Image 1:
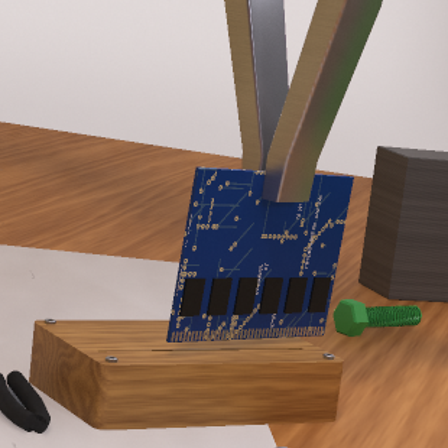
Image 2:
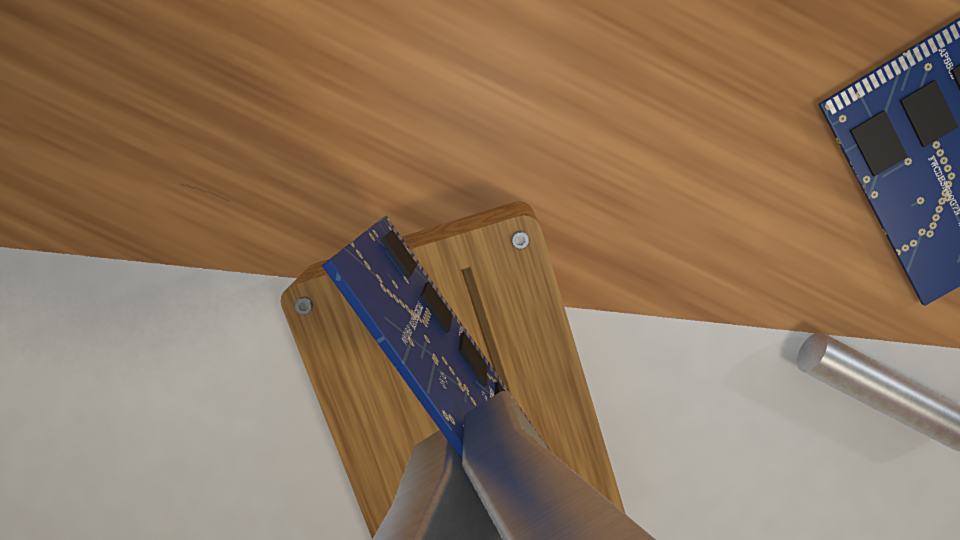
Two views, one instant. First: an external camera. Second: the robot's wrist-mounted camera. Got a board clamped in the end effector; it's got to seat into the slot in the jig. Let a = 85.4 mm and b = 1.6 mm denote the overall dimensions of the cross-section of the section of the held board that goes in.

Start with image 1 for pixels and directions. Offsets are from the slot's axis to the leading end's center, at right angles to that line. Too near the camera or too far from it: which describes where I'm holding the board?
Too far from it.

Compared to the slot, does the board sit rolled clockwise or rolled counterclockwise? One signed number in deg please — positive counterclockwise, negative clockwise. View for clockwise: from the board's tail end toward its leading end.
17

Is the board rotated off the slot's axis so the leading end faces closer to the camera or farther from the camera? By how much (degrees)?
1° closer

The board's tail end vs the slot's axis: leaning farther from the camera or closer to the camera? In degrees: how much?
1° farther

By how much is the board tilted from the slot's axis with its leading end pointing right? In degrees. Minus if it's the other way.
-3

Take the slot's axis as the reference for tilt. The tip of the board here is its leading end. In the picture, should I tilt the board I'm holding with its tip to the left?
No
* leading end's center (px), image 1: (248, 338)
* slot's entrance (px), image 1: (203, 349)
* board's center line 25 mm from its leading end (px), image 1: (260, 274)
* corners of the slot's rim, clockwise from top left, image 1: (100, 349), (296, 347), (299, 349), (102, 351)
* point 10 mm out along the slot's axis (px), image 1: (206, 323)
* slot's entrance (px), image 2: (516, 426)
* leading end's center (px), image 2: (485, 362)
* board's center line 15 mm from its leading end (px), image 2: (485, 382)
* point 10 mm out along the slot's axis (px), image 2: (518, 445)
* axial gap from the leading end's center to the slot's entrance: 3.5 mm
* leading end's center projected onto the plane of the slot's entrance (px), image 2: (485, 357)
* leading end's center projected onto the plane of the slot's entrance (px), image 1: (247, 347)

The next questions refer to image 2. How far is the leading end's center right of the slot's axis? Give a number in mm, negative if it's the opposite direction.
-6.7

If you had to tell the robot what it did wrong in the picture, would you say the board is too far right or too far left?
I'd say it's too far left.
